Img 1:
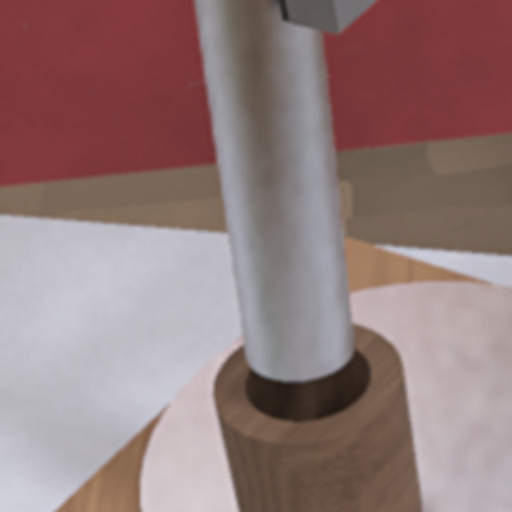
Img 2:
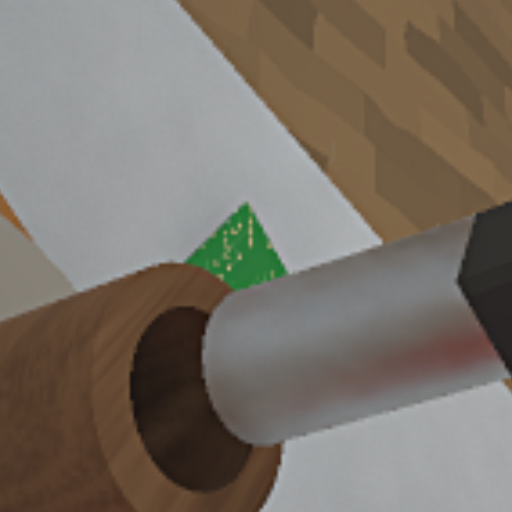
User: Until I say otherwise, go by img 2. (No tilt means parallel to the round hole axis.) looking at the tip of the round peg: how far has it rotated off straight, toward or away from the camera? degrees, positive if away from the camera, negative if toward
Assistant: +3.6°
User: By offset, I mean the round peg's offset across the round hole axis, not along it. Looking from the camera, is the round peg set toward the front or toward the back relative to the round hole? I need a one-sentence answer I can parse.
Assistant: It is set toward the back.
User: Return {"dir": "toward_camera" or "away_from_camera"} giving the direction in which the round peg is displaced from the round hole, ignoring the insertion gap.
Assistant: {"dir": "away_from_camera"}
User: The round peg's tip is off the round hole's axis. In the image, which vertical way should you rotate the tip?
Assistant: Down
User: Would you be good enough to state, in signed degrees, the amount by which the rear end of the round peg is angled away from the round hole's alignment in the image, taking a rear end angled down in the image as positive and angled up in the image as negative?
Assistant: +1.9°
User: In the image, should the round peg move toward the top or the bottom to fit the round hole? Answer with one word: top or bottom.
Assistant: bottom
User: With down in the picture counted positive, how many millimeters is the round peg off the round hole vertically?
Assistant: -1 mm
